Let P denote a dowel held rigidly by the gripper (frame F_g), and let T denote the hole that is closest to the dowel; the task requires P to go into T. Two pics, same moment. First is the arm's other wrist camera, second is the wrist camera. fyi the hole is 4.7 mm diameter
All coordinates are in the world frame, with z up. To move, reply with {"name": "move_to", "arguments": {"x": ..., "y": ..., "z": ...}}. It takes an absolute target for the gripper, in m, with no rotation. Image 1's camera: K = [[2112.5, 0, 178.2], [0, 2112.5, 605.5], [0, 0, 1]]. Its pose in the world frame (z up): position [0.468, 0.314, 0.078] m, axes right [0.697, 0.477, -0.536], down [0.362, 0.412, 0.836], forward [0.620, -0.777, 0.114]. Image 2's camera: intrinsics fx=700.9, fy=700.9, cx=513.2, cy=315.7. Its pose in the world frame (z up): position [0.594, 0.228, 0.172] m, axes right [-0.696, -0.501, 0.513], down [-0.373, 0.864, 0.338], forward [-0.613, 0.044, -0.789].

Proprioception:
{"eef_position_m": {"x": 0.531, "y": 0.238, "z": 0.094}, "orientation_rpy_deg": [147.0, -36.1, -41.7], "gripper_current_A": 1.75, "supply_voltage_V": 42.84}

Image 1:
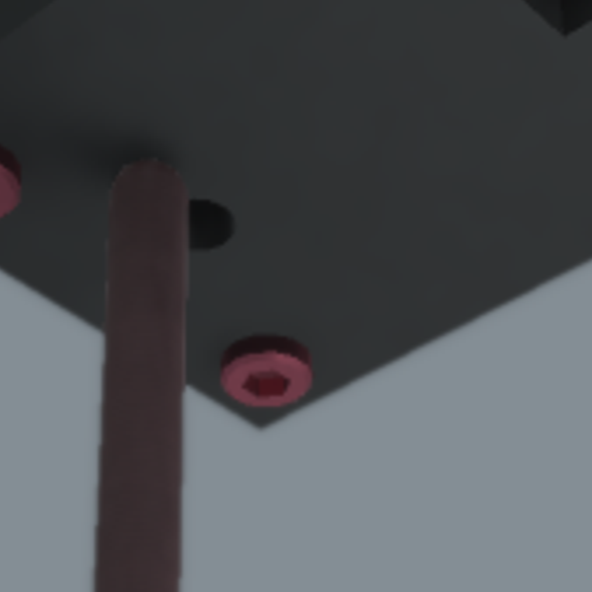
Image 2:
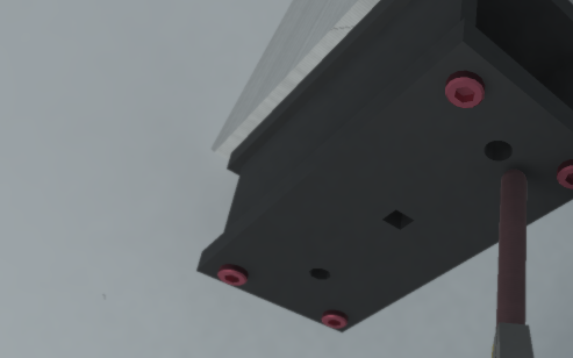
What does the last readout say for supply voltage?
42.84 V
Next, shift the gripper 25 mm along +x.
{"name": "move_to", "arguments": {"x": 0.556, "y": 0.238, "z": 0.094}}
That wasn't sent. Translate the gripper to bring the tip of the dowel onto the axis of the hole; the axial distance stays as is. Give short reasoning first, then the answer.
Now at {"x": 0.531, "y": 0.238, "z": 0.094}
Move by {"x": 0.005, "y": -0.001, "z": 0.001}
x: 0.531 + 0.005 = 0.536
y: 0.238 - 0.001 = 0.237
z: 0.094 + 0.001 = 0.095
Answer: {"name": "move_to", "arguments": {"x": 0.536, "y": 0.237, "z": 0.095}}
